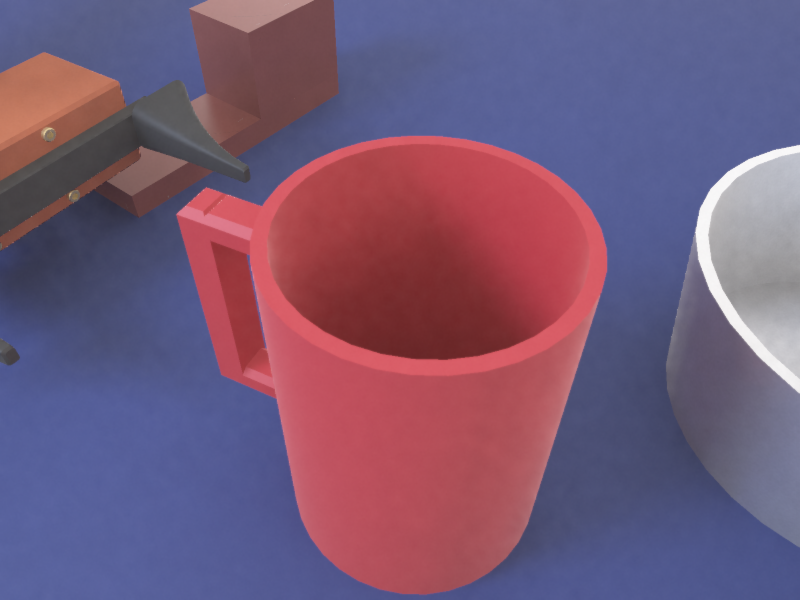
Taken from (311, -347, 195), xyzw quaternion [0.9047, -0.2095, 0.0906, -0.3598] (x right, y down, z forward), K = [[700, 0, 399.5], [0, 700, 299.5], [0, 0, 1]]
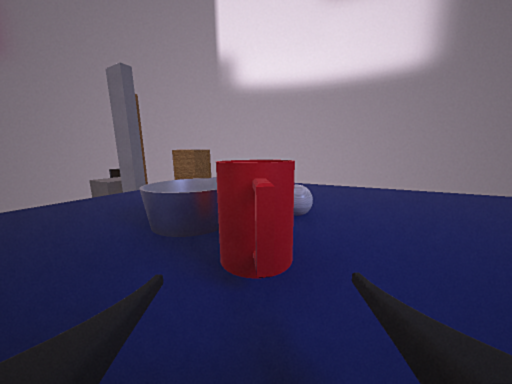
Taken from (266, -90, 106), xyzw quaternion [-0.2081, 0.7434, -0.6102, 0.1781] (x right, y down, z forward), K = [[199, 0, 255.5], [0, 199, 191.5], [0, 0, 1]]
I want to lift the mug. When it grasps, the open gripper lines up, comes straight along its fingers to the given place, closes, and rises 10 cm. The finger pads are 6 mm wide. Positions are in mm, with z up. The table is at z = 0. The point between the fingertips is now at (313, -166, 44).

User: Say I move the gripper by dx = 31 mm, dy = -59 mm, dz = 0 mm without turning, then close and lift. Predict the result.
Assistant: It's held firmly, and lifts cleanly.

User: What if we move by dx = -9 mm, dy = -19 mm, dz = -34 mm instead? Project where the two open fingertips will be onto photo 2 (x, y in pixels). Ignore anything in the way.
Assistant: (207, 317) and (368, 316)
